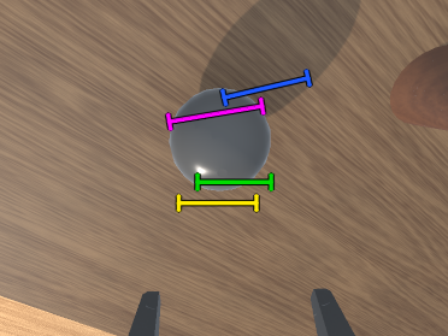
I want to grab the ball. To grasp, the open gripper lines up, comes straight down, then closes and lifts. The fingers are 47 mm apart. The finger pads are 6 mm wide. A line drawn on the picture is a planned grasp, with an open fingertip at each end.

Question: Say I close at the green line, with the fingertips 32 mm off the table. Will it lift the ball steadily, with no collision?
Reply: No.
